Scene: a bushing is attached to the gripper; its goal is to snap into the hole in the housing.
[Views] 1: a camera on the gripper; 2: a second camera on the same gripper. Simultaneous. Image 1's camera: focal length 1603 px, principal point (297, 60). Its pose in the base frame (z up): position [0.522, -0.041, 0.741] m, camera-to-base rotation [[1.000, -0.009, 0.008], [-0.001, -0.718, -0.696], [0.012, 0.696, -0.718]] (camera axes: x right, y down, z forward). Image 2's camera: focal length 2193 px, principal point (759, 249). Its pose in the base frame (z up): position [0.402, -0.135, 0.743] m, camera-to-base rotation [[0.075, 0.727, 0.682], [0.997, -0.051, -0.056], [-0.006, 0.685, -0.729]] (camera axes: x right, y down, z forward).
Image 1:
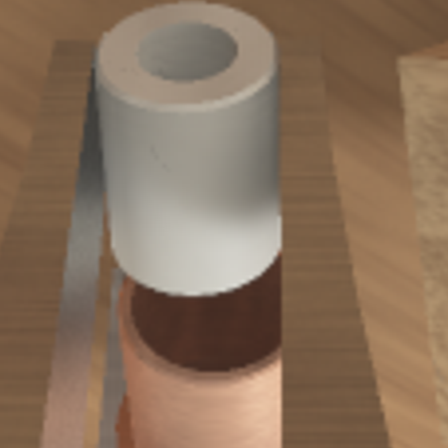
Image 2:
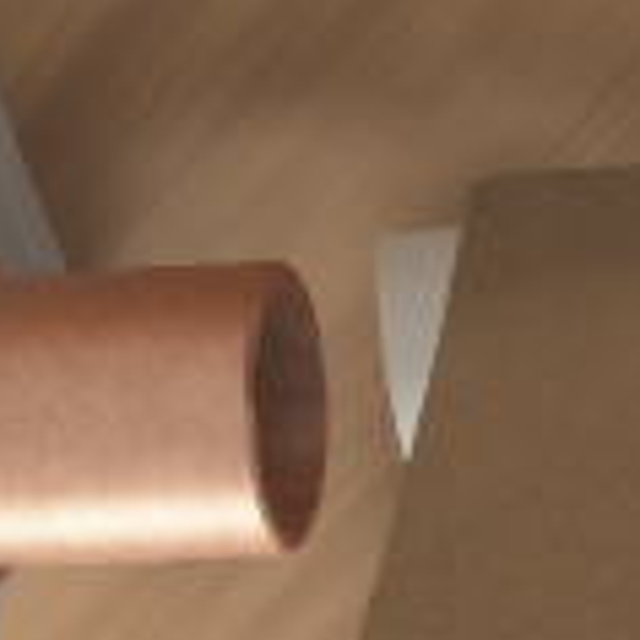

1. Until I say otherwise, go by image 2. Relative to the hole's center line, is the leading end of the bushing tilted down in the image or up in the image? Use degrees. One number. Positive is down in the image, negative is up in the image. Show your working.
Leading end at (400, 360)
10 mm back along its center line: (538, 338)
If it were straight, that would be at (538, 353)
The difference has a component of 15.2 px up in the image
At about 13.91 px/mm, that's 15.2 / 13.91 = 1.1 mm
Its rear end leans asin(1.1 / 10) = 6° that way, so its leading end points down in the image
=> 6
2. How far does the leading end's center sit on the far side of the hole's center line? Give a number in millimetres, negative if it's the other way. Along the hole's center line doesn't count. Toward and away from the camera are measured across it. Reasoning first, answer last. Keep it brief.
Image 2: leading end at (400, 360), hole at (291, 406)
Image 1: leading end at (197, 234), hole at (216, 300)
Let g be the gap along the axis, d the offset away from image 2's camera, and s the offset downward in image 2
s ≈ -2.9 mm
In image 2 it looks 7.8 mm out along the axis: 0.96 g + 0.27 d = 7.8
In image 1 it looks -1.6 mm across the axis (right is positive): 0.77 d + 0.64 s = -1.6
Solving: g = 8.0 mm, d = 0.3 mm
=> 0.3
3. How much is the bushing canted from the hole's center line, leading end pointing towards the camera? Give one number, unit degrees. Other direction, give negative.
6
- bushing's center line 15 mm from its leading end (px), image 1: (190, 120)
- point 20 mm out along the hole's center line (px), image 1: (208, 174)
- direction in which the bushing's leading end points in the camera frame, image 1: [0.01, 0.81, 0.58]
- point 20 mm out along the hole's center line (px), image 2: (567, 393)
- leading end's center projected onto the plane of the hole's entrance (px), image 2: (291, 365)
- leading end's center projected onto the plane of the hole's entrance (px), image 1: (200, 282)
